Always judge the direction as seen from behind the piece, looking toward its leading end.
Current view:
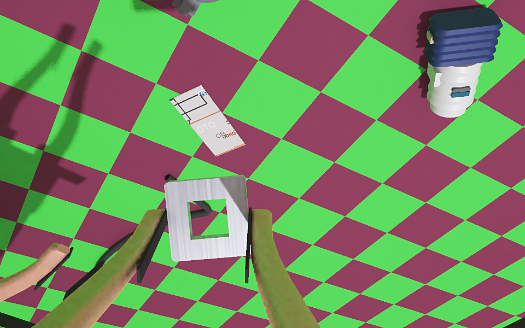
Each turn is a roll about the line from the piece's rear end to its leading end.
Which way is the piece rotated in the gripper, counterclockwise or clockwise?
Counterclockwise
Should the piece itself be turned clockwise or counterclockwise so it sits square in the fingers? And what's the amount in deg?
4.8° clockwise
